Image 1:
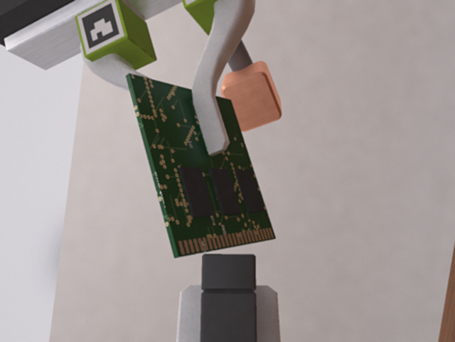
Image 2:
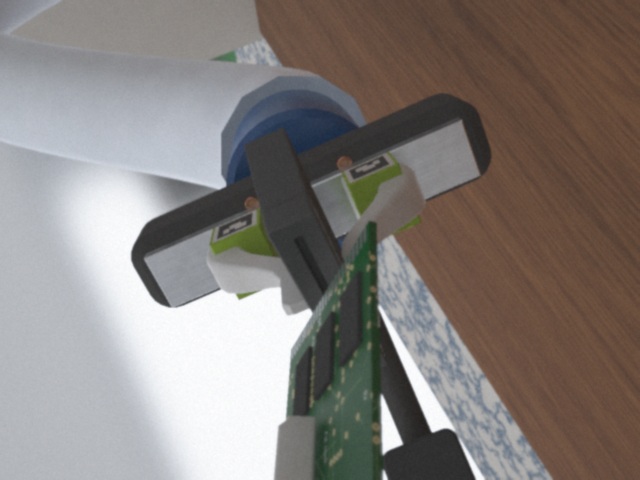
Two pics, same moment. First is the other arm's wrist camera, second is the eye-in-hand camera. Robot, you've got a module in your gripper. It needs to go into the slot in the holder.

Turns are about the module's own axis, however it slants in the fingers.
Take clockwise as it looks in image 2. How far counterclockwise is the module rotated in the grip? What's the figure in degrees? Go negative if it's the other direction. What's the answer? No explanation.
-19
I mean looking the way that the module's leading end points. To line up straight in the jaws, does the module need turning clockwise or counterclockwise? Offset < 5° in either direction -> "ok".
counterclockwise
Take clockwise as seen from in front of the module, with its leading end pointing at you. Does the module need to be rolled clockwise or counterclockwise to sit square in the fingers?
clockwise
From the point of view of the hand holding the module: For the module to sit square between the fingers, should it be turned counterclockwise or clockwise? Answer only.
counterclockwise
